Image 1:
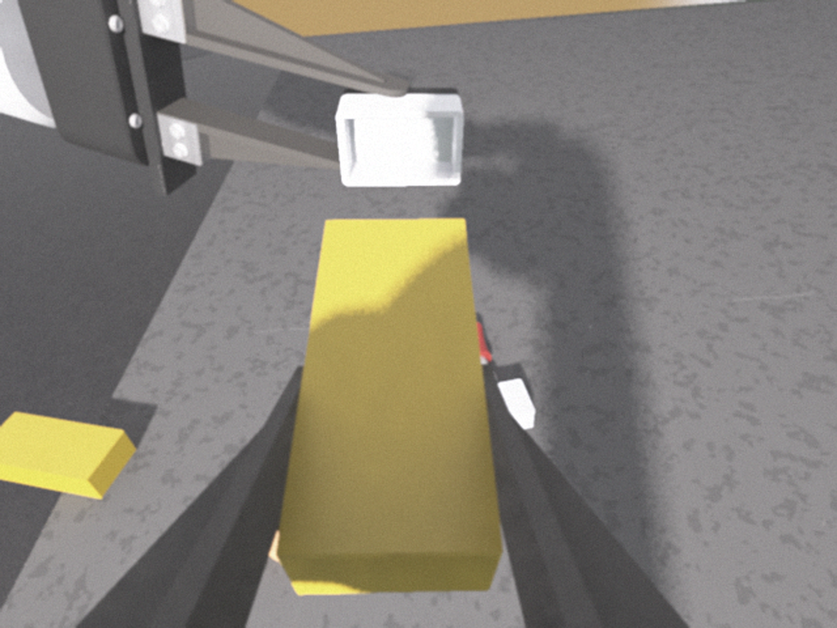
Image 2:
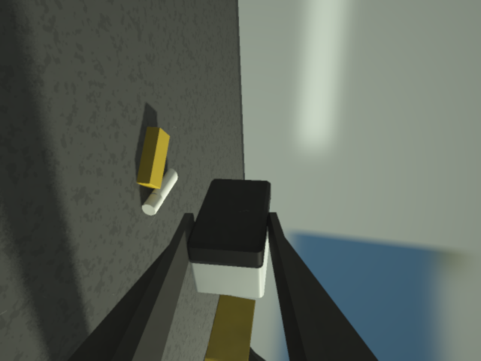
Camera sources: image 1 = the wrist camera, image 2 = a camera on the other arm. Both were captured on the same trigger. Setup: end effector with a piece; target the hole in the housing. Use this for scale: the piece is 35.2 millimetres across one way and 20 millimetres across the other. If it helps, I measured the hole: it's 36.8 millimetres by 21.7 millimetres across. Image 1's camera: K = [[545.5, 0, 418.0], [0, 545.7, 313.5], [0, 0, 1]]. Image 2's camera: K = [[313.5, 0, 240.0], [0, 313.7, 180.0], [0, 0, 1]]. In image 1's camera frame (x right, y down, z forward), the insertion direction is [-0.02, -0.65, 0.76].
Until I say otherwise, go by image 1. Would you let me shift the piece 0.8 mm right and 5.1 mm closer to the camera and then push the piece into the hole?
Not yet. Tilt the piece's tail end 8° closer to the camera, pivoting on its tip. Then make that move, and slide it straight in.
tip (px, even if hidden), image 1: (396, 248)
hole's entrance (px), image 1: (401, 149)
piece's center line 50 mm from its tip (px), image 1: (394, 408)
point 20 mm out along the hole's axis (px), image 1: (400, 177)
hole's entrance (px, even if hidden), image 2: (236, 253)
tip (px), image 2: (232, 326)
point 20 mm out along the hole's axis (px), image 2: (239, 284)
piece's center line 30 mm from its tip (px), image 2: (228, 356)
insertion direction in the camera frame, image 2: [-0.05, -0.83, -0.55]
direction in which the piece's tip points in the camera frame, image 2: [0.08, -0.82, -0.56]
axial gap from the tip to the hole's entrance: 51.4 mm
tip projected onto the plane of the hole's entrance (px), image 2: (224, 253)
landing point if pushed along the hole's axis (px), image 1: (398, 164)
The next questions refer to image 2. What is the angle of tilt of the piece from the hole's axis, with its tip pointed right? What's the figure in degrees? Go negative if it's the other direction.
7
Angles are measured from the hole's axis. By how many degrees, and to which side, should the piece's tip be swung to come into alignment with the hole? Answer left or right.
7 degrees, left
